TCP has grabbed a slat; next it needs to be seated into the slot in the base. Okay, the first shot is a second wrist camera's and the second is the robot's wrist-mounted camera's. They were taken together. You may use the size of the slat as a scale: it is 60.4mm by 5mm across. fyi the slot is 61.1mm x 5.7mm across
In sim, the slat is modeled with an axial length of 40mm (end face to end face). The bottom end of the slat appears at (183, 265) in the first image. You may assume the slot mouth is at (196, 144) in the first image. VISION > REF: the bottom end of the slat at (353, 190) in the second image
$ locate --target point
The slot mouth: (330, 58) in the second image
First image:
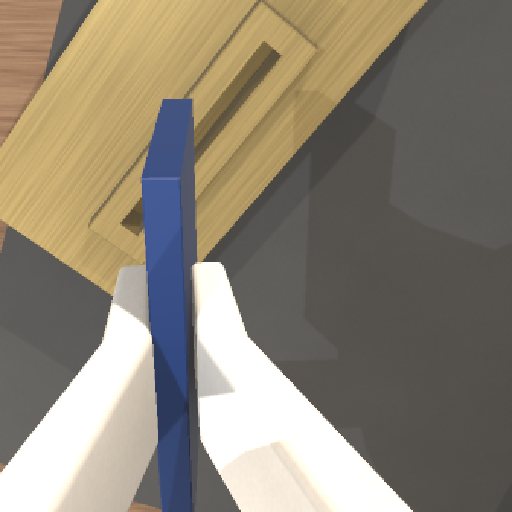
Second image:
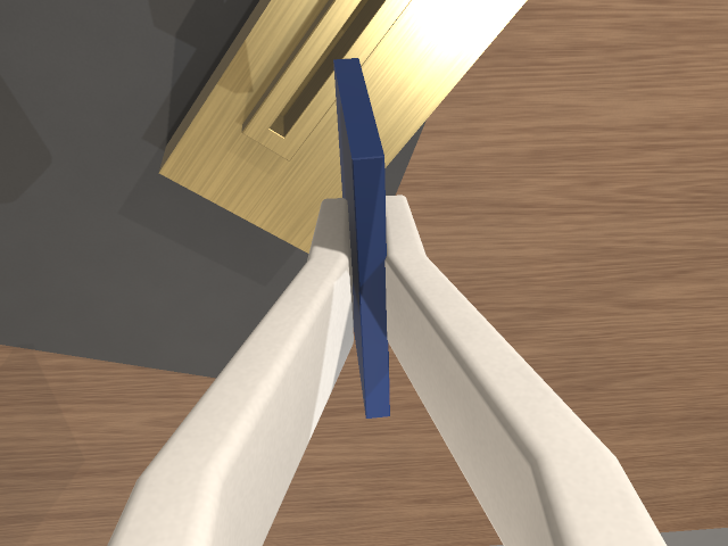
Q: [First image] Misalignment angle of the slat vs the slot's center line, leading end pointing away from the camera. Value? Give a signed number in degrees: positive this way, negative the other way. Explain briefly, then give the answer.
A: If it were straight, the slat would be seen about 25° from end-on
It's seen about 25° from end-on
Its back end leans 25 - 25 = 0°
Final answer: 0

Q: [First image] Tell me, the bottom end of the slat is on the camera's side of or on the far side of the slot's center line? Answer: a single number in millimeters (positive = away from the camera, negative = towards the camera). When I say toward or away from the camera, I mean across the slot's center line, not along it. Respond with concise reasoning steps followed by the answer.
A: The first image: leading end at (183, 265), slot at (196, 144)
The second image: leading end at (353, 190), slot at (330, 58)
Let g be the gap along the axis, d the offset away from the first image's camera, and s the offset to the right in the first image
s ≈ -0.6 mm
In the first image it looks 21.6 mm out along the axis: 0.3 g + 0.96 d = 21.6
In the second image it looks 28.4 mm out along the axis: 0.36 g - 0.92 d - 0.18 s = 28.4
Solving: g = 75.7 mm, d = -1.1 mm
Final answer: -1.1

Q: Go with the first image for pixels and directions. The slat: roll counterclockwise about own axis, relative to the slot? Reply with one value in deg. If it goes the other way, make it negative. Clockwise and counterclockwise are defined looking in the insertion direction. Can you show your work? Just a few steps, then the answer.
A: Across its leading end, its midline runs from (170, 265) to (197, 265)
Matched to the slot, that would run from (172, 257) to (194, 272)
So it's rolled about 39° counterclockwise
Final answer: 39
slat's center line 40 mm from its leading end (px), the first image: (170, 381)
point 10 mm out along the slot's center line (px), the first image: (195, 157)
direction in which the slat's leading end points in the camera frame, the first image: [0.06, -0.51, 0.86]
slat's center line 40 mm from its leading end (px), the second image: (373, 307)
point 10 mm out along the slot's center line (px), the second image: (332, 71)
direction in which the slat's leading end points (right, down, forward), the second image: [-0.11, -0.62, 0.78]
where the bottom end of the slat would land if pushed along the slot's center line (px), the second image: (332, 62)
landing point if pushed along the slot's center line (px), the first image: (194, 140)
